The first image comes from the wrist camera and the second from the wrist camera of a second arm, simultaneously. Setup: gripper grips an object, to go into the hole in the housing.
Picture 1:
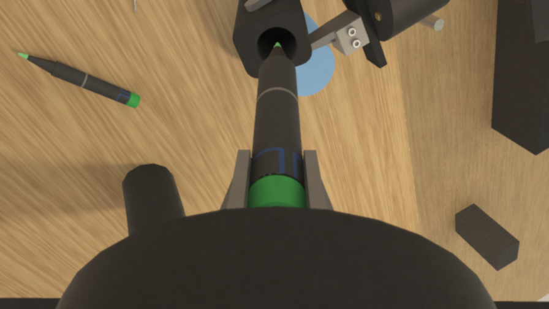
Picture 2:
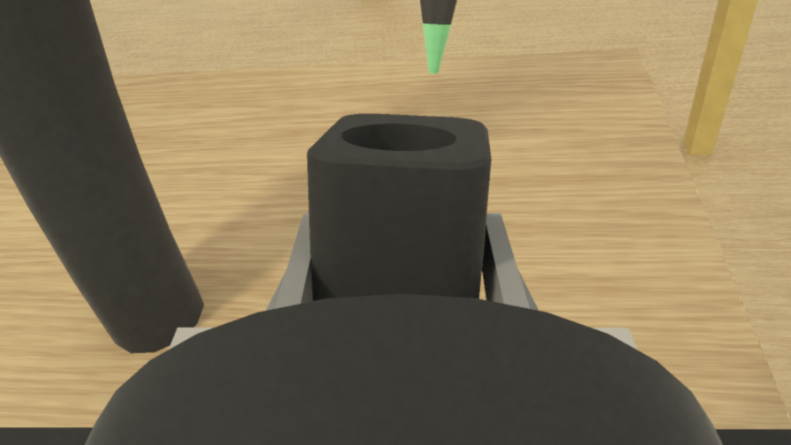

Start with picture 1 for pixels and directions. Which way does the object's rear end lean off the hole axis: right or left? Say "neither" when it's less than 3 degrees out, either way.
neither
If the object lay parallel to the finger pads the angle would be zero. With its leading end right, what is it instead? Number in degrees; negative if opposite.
0
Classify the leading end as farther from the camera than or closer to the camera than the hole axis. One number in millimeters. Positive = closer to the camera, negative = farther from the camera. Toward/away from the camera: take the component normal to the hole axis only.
6.5
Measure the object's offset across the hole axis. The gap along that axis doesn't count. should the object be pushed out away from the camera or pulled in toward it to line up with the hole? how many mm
pushed out away from the camera, 6.5 mm
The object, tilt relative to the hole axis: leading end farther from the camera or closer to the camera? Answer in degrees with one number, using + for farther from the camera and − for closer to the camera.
1
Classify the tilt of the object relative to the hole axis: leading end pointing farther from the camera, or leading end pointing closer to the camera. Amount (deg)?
1 degree farther
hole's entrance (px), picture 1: (276, 46)
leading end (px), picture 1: (277, 44)
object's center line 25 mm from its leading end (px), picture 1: (277, 65)
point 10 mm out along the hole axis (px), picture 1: (277, 54)
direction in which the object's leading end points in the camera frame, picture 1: [0.01, -0.60, 0.80]
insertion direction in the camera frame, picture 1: [-0.02, -0.61, 0.80]
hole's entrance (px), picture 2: (398, 136)
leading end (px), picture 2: (433, 73)
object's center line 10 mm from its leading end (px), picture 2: (437, 12)
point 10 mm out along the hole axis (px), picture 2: (400, 81)
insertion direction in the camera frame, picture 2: [-0.02, 0.93, 0.37]
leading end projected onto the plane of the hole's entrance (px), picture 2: (430, 140)
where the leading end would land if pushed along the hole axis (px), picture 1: (277, 35)
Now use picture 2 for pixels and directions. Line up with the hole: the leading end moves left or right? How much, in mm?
5.9 mm left
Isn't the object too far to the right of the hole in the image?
Yes
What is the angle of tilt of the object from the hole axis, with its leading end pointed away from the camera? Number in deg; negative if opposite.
-1
